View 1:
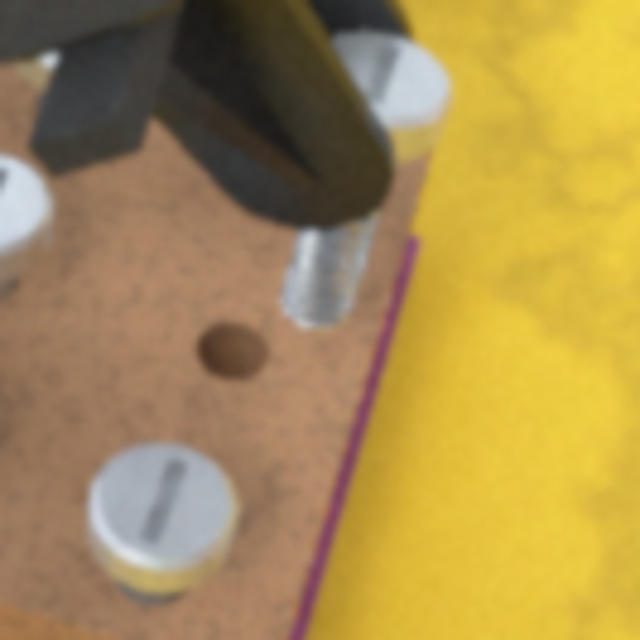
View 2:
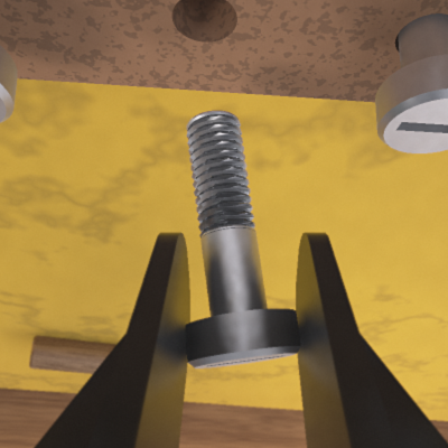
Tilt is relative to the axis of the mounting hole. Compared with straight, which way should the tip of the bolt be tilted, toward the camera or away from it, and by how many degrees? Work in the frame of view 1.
Away from the camera, 8°

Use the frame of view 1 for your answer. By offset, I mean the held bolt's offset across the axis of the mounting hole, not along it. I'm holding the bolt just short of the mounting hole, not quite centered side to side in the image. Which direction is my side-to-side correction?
Leftward.

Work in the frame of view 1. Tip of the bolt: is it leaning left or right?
Left.

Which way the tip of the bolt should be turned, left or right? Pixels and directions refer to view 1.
It should be turned to the right.

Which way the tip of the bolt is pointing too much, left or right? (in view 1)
It points too much to the left.
